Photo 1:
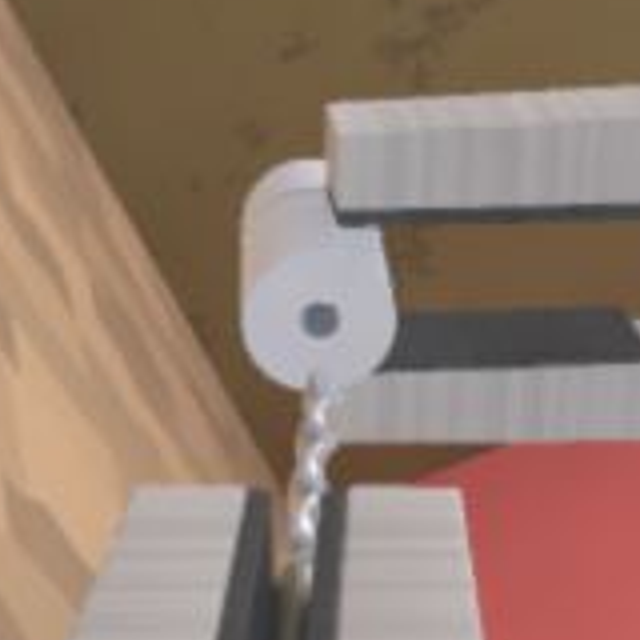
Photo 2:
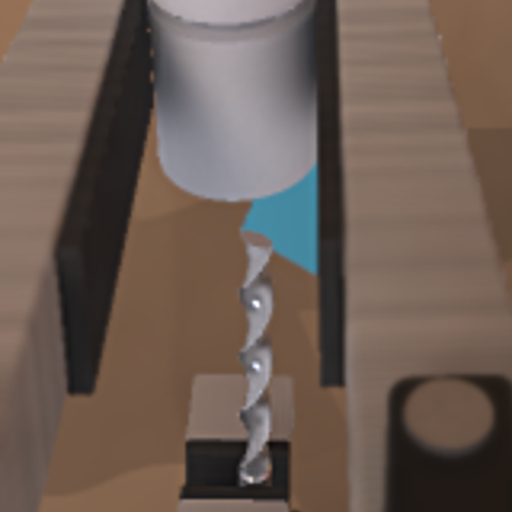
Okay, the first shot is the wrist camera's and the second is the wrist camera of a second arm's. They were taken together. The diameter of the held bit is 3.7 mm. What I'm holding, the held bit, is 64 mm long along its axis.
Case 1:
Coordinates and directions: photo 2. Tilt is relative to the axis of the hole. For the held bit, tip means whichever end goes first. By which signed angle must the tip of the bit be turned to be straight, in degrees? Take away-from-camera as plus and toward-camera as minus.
+6°

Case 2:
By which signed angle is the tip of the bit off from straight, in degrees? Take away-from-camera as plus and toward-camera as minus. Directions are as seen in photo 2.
-6°

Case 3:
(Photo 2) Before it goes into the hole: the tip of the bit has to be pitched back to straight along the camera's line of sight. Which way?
Away from the lens

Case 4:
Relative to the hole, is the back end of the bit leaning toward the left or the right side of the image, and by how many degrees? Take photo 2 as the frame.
Toward the left side, 2 degrees

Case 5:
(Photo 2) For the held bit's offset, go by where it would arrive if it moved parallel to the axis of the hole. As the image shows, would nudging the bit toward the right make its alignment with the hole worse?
Yes

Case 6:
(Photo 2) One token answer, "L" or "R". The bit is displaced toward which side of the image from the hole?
R

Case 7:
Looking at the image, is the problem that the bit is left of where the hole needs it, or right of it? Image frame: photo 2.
It's right of it.
